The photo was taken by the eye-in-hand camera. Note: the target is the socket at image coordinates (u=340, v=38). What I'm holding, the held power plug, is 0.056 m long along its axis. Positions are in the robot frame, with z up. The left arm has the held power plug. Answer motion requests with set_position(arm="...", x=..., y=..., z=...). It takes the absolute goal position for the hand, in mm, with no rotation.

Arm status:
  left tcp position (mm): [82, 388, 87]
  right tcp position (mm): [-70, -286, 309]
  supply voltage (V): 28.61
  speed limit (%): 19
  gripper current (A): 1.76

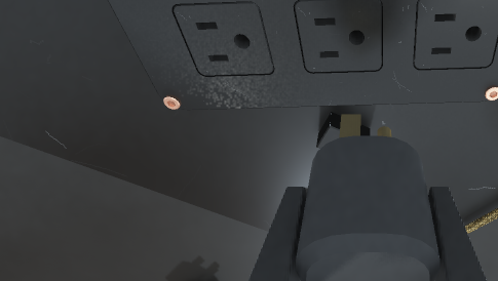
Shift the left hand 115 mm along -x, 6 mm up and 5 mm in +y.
set_position(arm="left", x=-33, y=393, z=93)
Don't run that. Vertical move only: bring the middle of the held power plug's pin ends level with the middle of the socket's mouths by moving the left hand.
set_position(arm="left", x=82, y=388, z=54)
